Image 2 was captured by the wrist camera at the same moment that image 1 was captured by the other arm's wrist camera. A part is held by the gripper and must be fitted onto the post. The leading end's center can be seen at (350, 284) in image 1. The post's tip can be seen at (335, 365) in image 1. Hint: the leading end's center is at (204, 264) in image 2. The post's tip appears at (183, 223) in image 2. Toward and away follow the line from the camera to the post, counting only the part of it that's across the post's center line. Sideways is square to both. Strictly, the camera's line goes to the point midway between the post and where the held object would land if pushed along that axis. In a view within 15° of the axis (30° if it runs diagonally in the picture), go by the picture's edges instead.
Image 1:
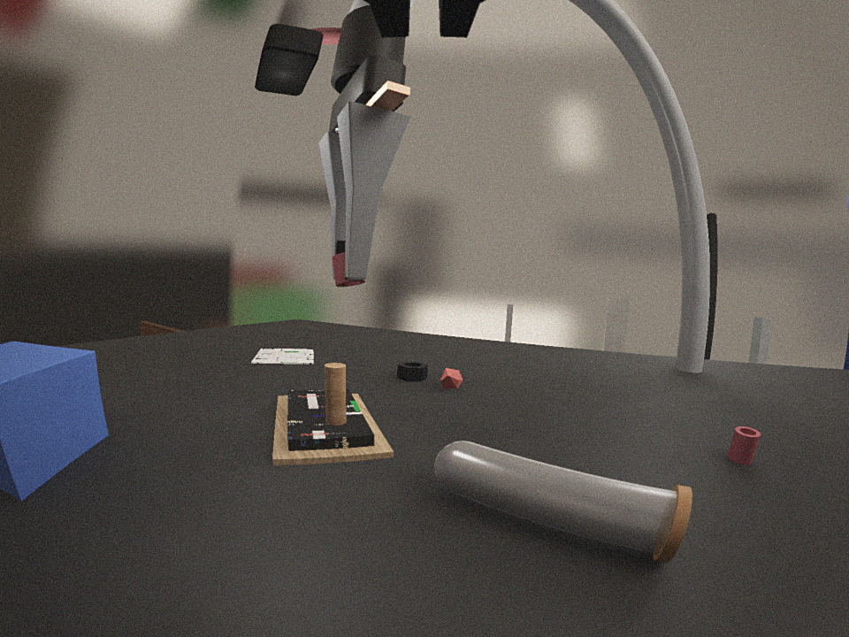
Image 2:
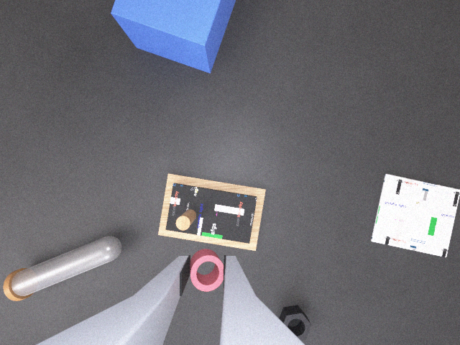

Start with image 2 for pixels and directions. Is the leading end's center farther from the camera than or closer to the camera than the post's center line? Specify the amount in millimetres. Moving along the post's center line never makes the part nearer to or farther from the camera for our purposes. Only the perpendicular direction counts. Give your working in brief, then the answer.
Image 2: leading end at (204, 264), post at (183, 223)
Image 1: leading end at (350, 284), post at (335, 365)
Let g be the gap along the axis, d the offset away from image 2's camera, and s the offset to the right in image 2
s ≈ 27.6 mm
In image 2 it looks 9.1 mm out along the axis: 0.29 g + 0.93 d - 0.23 s = 9.1
In image 1 it looks 49.6 mm out along the axis: 0.97 g - 0.05 d + 0.23 s = 49.6
Solving: g = 44.7 mm, d = 2.7 mm
So: farther, 2.7 mm
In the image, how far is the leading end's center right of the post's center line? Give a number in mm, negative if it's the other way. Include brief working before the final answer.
Leading end at (204, 264), post at (183, 223)
Gap along the axis ≈ 44.6 mm
Pushed straight on, it lands at (210, 242)
Its miss has a component of 33.6 px right
Scale that way ≈ 1.22 px/mm
Offset = 33.6 / 1.22 = 27.5 mm
So: 27.5
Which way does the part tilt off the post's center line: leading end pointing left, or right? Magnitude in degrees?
left, 6°
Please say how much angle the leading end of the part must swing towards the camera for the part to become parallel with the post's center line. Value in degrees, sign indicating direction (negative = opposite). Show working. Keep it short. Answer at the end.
Leading end at (204, 264)
10 mm back along its center line: (206, 268)
If it were straight, that would be at (202, 271)
The difference has a component of 3.6 px closer to the camera
At about 1.73 px/mm, that's 3.6 / 1.73 = 2.1 mm
Its back end leans asin(2.1 / 10) = 12° that way, so its leading end points farther from the camera
So: 12
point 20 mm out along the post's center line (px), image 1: (335, 329)
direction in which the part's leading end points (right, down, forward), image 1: [0.16, 0.99, -0.01]
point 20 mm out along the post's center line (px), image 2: (177, 229)
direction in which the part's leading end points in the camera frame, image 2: [-0.20, 0.13, 0.97]
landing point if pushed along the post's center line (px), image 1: (348, 355)
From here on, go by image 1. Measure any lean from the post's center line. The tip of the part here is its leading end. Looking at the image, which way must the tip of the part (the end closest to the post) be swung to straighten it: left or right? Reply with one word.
left
